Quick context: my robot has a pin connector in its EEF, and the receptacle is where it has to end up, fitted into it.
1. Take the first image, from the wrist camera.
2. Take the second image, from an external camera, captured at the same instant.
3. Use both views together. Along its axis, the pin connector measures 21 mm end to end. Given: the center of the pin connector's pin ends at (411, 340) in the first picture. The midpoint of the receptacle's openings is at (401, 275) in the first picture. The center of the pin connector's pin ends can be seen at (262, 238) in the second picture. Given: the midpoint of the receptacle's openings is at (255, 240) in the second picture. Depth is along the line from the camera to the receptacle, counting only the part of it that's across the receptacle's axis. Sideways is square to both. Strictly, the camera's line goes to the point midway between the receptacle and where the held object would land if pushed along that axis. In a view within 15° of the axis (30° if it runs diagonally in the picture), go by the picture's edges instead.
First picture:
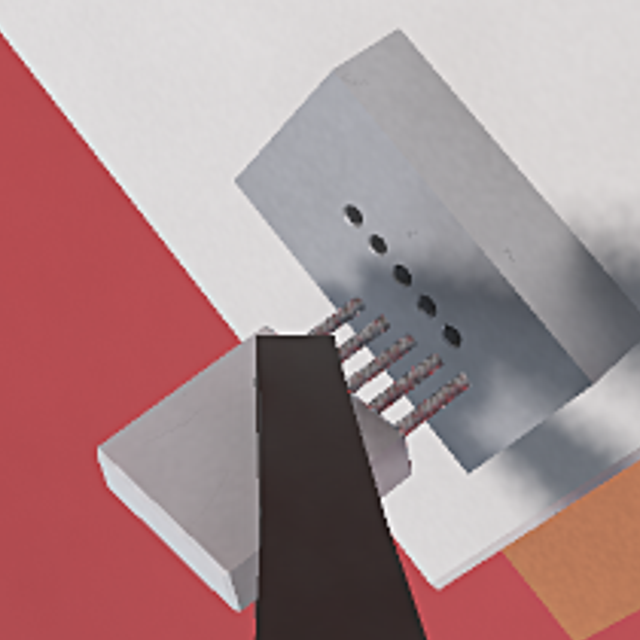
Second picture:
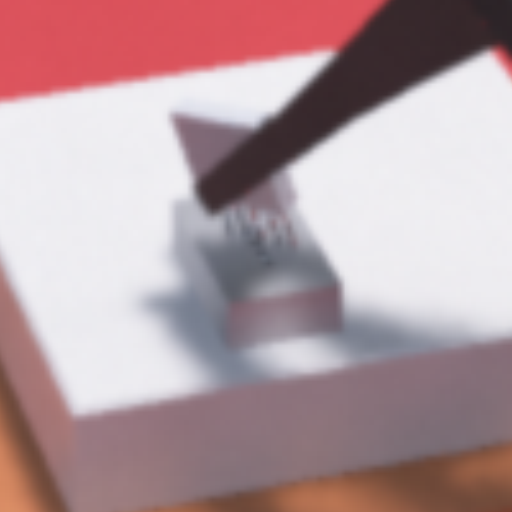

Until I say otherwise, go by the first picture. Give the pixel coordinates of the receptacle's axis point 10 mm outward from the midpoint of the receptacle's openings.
(306, 349)
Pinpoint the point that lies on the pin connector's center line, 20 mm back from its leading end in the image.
(171, 523)
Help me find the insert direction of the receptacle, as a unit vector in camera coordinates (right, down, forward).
[0.68, -0.34, 0.65]
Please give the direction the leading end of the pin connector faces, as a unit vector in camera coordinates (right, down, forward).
[0.78, -0.47, 0.42]
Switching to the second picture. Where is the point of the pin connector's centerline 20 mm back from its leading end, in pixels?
(218, 114)
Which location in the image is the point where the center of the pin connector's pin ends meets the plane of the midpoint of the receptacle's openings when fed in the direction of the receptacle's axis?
(262, 256)
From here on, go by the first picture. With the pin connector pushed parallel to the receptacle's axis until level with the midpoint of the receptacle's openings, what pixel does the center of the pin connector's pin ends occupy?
(434, 321)
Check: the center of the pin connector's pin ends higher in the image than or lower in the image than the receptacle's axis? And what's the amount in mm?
lower, 3.6 mm
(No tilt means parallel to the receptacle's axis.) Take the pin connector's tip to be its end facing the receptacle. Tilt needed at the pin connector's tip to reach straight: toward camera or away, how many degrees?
Away, 16.6°
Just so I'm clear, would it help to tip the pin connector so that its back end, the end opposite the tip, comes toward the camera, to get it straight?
Yes
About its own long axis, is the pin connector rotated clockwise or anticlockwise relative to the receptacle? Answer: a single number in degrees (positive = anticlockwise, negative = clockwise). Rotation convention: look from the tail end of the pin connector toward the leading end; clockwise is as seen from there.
37.4
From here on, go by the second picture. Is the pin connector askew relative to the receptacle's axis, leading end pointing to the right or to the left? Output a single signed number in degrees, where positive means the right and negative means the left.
16.2
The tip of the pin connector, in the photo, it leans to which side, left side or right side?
right
